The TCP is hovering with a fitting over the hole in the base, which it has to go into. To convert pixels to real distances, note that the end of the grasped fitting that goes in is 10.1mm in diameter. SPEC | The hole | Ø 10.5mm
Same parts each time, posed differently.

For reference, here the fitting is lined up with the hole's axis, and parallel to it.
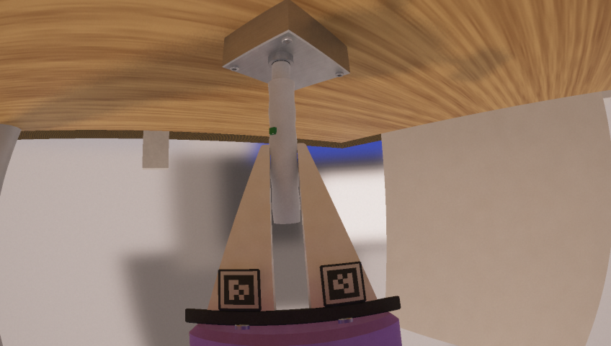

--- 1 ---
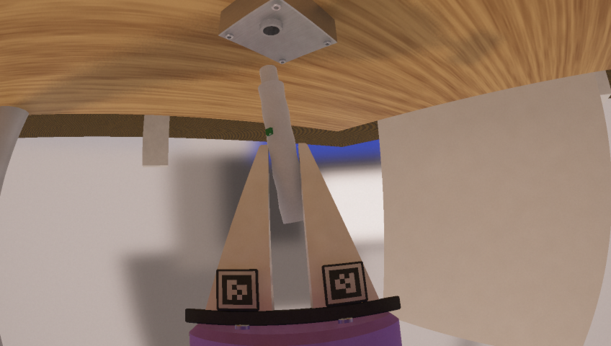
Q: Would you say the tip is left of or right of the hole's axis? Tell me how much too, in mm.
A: left, 2.0 mm

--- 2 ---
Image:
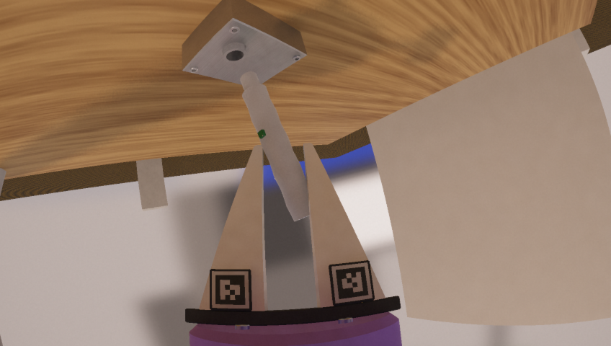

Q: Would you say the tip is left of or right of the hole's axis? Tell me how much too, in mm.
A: right, 5.7 mm

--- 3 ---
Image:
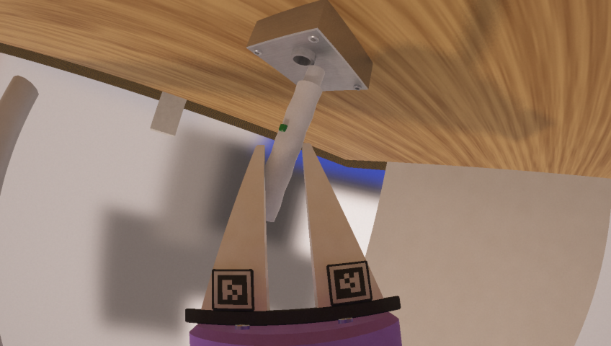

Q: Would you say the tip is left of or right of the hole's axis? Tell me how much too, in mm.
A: right, 9.5 mm

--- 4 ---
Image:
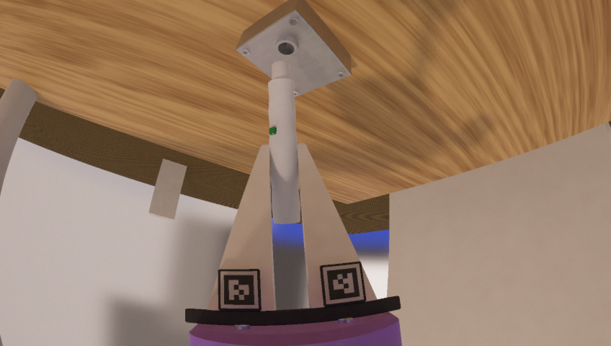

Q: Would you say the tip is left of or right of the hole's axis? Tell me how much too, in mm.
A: left, 0.9 mm

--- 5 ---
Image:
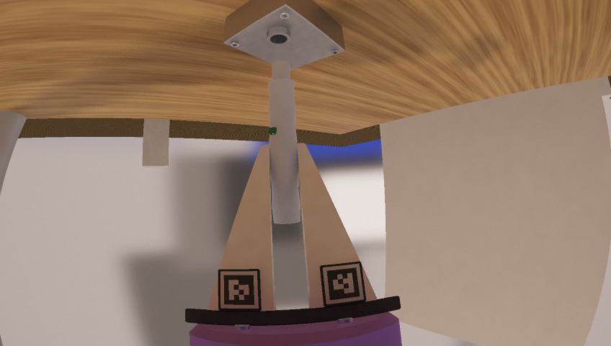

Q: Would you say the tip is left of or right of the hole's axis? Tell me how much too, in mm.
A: right, 1.0 mm

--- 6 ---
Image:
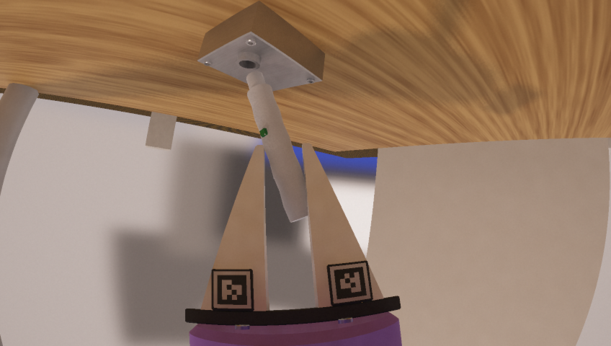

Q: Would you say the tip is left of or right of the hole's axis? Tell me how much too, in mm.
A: right, 5.2 mm

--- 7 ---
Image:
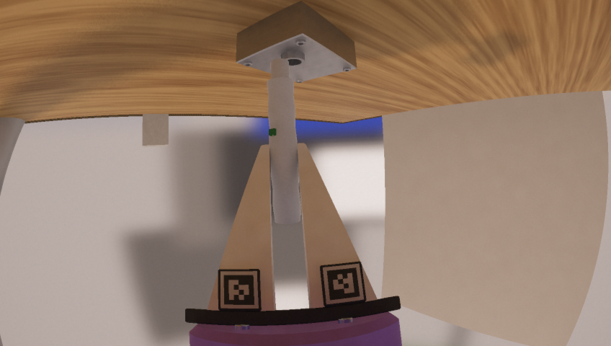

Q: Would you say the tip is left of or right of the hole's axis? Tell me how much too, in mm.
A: left, 7.6 mm
